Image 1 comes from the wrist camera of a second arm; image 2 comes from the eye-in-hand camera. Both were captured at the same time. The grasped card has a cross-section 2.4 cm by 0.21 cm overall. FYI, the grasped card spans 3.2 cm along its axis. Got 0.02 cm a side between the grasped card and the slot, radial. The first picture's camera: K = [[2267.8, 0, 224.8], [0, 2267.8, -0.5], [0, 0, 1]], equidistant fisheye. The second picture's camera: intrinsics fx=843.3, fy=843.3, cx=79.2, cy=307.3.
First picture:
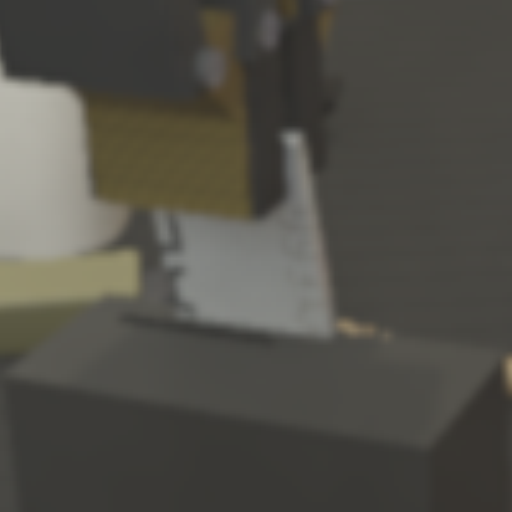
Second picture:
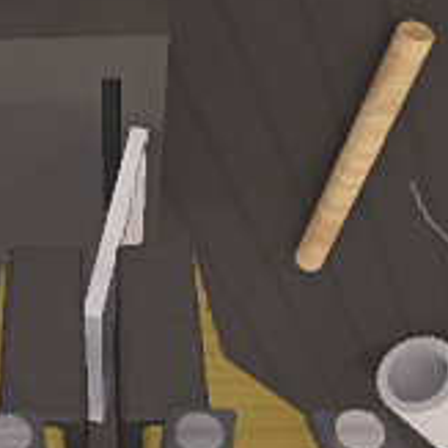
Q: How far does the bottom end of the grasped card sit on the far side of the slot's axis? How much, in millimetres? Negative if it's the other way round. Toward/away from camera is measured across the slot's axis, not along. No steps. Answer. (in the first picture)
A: 0

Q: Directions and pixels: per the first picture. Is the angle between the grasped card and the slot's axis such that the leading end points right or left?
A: Right

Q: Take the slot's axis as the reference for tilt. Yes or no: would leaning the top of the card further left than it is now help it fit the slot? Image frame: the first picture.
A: no

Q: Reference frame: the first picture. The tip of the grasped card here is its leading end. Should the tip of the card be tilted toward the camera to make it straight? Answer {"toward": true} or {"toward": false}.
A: {"toward": true}

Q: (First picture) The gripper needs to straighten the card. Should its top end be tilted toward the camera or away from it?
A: away

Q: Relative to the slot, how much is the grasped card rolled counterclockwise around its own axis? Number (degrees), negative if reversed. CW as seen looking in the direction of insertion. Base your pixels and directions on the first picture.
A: 0
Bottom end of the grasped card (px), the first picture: (255, 323)
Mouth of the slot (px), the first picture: (195, 329)
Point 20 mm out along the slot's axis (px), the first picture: (184, 198)
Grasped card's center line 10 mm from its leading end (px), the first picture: (244, 265)
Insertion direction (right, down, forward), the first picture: [0.07, 0.95, 0.29]
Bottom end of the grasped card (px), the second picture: (137, 190)
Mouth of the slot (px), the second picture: (111, 150)
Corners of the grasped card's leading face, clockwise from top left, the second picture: (131, 126), (147, 128), (142, 246), (128, 244)
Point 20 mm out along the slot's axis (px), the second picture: (115, 261)
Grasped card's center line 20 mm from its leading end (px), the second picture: (111, 297)
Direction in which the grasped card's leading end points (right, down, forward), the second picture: [0.21, -0.78, 0.58]
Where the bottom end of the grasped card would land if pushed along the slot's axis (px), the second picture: (137, 188)
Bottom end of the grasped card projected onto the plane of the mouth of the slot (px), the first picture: (256, 326)

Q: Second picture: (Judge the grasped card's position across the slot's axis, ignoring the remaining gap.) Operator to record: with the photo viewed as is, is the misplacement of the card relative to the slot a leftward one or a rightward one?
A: Rightward

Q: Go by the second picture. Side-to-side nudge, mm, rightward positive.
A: -3 mm
